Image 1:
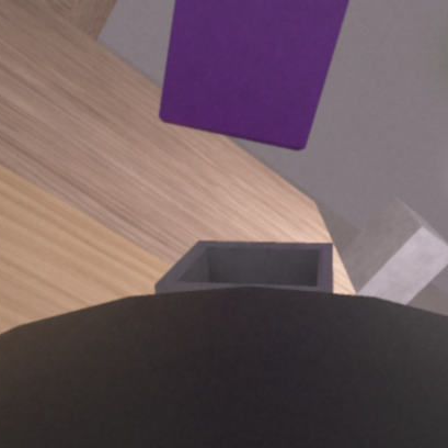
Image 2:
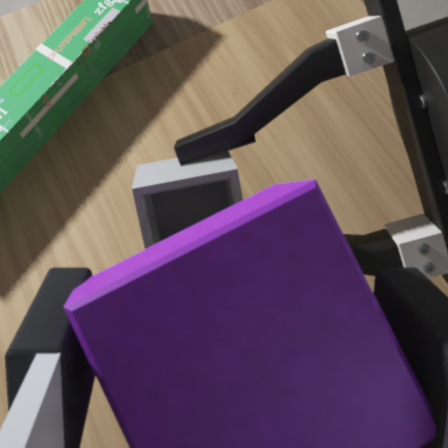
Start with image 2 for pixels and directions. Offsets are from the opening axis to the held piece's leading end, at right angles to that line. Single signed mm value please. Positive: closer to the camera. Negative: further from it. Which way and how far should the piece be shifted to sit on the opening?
6.3
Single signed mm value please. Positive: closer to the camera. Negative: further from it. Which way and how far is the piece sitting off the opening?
-6.3
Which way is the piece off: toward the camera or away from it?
Away from the camera, 6.3 mm.
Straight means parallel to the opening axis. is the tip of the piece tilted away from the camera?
yes
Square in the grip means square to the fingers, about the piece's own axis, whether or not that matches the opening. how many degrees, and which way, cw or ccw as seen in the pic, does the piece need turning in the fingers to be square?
26° cw
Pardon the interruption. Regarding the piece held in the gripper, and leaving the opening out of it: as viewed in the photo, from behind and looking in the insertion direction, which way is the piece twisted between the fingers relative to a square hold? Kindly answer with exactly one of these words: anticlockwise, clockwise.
anticlockwise
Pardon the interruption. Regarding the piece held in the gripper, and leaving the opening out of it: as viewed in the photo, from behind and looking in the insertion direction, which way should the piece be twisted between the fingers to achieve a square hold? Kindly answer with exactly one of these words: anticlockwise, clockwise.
clockwise
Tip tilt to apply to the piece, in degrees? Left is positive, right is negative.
-6°
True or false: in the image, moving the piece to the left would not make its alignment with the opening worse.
False
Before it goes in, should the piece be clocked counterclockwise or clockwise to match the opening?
clockwise
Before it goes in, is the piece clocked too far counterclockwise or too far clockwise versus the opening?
counterclockwise
